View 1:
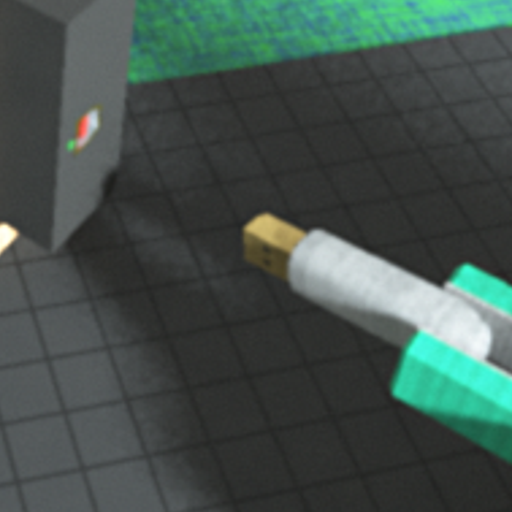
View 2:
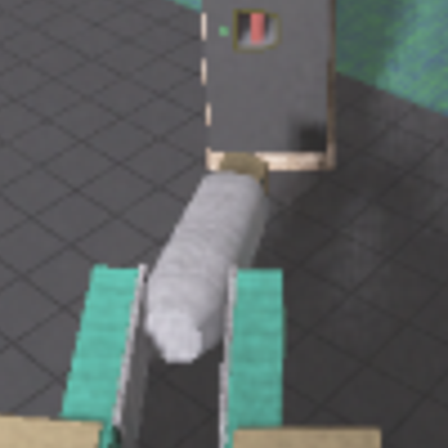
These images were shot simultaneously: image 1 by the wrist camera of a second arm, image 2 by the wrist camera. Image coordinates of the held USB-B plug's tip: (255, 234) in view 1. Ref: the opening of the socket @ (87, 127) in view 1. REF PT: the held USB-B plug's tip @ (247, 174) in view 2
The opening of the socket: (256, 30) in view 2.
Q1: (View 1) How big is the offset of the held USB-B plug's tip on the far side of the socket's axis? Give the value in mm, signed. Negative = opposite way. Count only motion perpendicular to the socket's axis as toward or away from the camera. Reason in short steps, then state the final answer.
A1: View 1: leading end at (255, 234), socket at (87, 127)
View 2: leading end at (247, 174), socket at (256, 30)
Let g be the gap along the axis, d the offset away from view 1's camera, and s the offset downward in view 1
s ≈ 2.8 mm
In view 1 it looks 39.5 mm out along the axis: 0.93 g + 0.37 d = 39.5
In view 2 it looks 0.3 mm across the axis (right is positive): 0.71 d - 0.7 s = 0.3
Solving: g = 41.2 mm, d = 3.2 mm
Answer: 3.2

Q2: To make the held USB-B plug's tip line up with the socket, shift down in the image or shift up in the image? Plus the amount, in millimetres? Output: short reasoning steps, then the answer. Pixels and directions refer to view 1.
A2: Leading end at (255, 234), socket at (87, 127)
Gap along the axis ≈ 41.3 mm
Pushed straight in, it lands at (86, 141)
Its miss has a component of 13.2 px down in the image
Scale that way ≈ 4.69 px/mm
Offset = 13.2 / 4.69 = 2.8 mm
Answer: Up, 2.8 mm

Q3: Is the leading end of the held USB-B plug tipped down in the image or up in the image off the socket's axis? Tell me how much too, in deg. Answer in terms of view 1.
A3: Down, 2°

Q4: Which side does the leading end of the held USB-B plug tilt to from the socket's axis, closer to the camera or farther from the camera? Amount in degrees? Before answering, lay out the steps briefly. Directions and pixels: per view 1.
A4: If it were straight, the held USB-B plug would be seen about 76° from end-on
It's seen about 61° from end-on
Its rear end leans 76 - 61 = 15° closer to the camera, so its leading end points farther from the camera
Answer: Farther, 15°

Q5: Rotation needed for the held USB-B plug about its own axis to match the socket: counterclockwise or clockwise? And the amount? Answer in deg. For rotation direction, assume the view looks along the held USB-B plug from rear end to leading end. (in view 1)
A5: Can't tell exactly from this view: somewhere between 7° clockwise and 22° counterclockwise. A closer look or another angle would help.

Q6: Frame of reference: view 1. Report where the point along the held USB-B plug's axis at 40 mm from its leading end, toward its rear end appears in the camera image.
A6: (432, 324)

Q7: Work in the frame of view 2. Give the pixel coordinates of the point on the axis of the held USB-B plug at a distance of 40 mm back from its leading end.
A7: (190, 298)

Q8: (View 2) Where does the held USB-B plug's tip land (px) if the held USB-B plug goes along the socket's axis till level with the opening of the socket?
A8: (256, 48)

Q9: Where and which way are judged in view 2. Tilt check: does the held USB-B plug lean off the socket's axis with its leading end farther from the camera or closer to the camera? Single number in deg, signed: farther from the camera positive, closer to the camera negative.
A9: 12

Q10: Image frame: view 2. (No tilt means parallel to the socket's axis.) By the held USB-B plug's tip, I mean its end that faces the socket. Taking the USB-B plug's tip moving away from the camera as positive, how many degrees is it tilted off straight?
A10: 12°

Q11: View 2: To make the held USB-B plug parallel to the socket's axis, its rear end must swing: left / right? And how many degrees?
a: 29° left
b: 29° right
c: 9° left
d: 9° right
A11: d

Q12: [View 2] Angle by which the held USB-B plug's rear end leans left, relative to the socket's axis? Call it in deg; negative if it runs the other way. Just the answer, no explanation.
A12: 9
